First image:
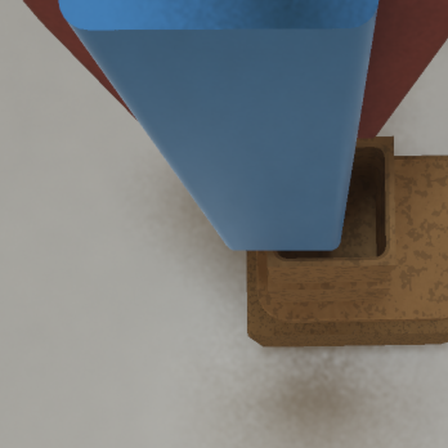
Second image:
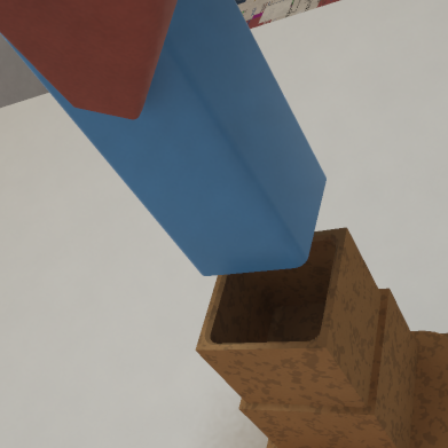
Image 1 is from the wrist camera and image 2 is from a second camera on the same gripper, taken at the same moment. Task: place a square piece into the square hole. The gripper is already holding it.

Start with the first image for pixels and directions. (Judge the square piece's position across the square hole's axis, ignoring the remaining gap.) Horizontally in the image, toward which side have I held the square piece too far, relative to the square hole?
The left.

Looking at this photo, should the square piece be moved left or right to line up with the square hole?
It should be moved right.

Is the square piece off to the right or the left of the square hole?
It's off to the left.
